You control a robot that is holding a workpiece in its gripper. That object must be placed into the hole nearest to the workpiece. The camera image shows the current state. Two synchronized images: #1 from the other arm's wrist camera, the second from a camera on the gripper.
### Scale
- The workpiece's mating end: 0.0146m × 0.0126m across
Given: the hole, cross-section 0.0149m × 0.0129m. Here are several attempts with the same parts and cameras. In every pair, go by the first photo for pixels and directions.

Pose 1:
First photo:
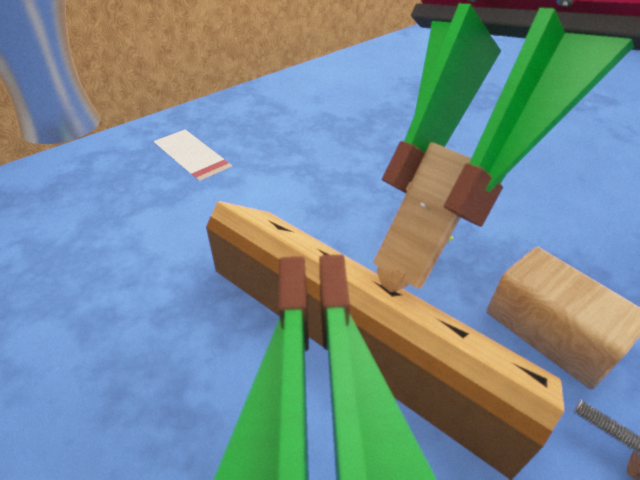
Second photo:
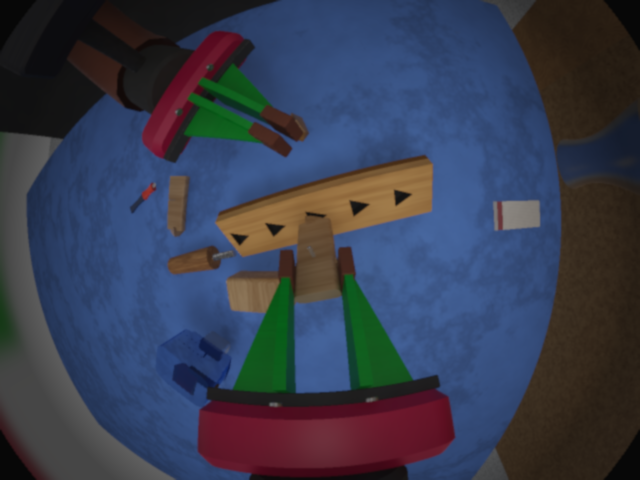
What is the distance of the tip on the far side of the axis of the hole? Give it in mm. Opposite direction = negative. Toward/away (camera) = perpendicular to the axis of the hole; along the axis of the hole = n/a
0

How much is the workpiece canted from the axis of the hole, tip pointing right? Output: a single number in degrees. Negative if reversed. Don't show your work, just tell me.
-0.3

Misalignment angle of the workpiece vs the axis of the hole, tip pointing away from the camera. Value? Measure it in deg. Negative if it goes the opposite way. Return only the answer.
-0.2

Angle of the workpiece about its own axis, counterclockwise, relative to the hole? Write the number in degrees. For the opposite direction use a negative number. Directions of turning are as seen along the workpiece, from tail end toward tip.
0.0

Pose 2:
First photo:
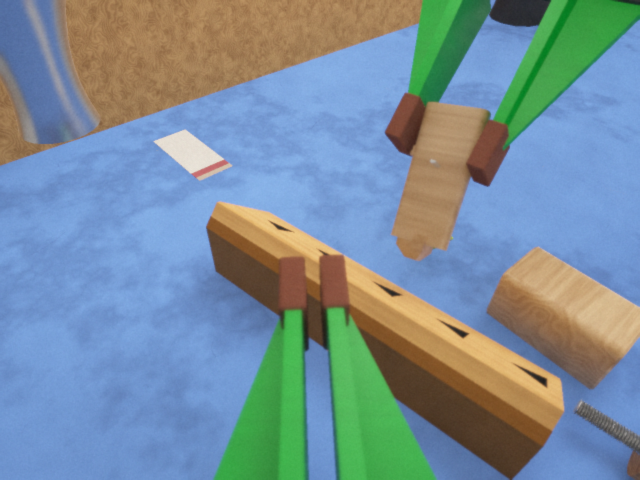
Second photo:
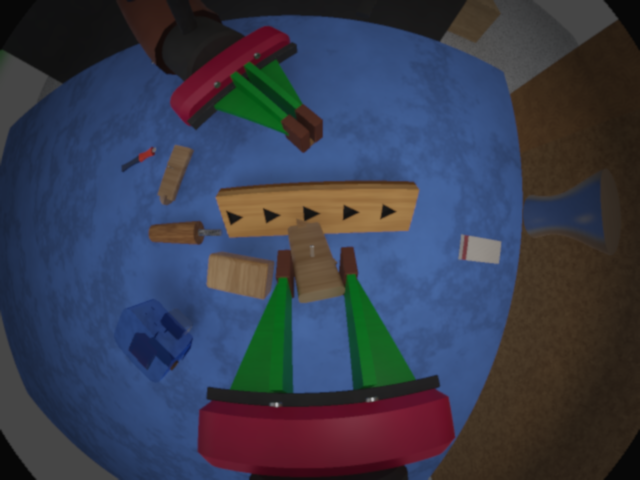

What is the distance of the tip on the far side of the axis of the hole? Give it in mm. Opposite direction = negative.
-6

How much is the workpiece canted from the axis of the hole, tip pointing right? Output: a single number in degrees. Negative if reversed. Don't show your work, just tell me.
10.1

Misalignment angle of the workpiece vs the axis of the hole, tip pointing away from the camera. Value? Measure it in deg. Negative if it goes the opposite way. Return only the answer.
-3.3

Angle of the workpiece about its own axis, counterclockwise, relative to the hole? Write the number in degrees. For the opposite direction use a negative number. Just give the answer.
0.0

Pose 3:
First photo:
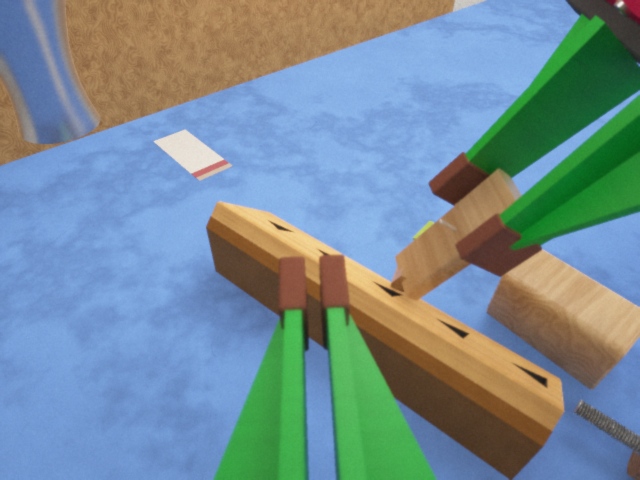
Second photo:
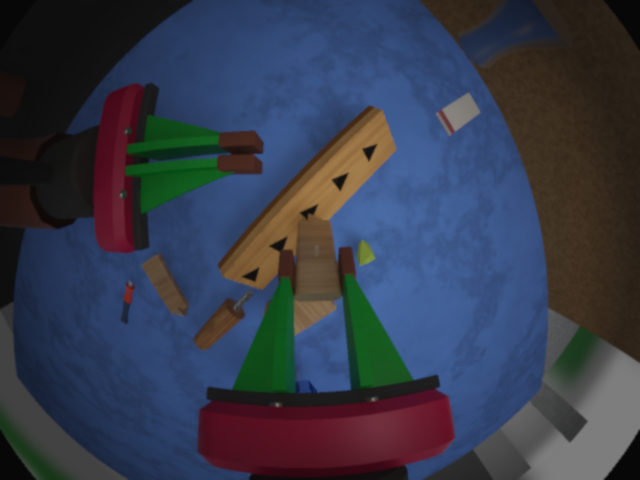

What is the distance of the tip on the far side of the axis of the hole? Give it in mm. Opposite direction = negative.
4

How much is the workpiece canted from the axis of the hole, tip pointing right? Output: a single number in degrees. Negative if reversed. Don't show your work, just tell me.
-21.5

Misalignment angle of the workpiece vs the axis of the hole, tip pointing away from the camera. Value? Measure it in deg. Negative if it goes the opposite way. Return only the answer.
22.9

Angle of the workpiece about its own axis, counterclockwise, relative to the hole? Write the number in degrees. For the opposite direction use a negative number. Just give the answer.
-35.2

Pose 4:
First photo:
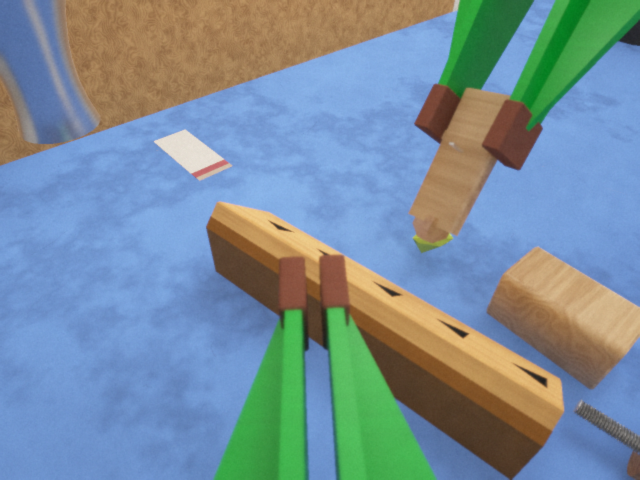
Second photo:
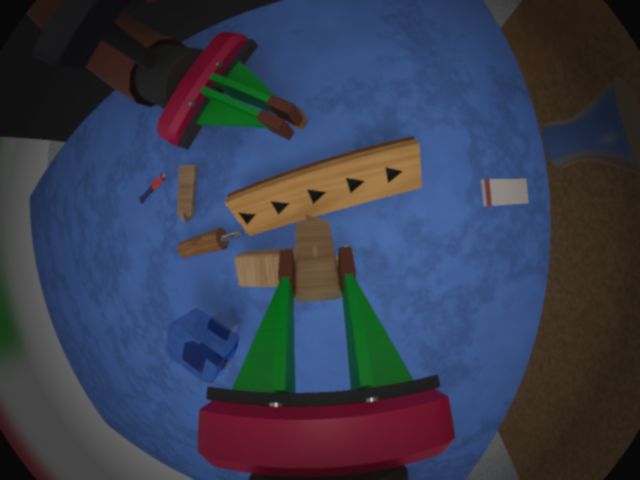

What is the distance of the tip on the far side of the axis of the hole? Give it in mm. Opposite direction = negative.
-1

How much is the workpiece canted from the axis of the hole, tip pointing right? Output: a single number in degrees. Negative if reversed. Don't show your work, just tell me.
0.9

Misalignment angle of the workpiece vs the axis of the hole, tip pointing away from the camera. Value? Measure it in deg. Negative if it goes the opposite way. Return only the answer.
-0.2

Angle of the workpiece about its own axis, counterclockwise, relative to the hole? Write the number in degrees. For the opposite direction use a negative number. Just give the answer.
-17.1
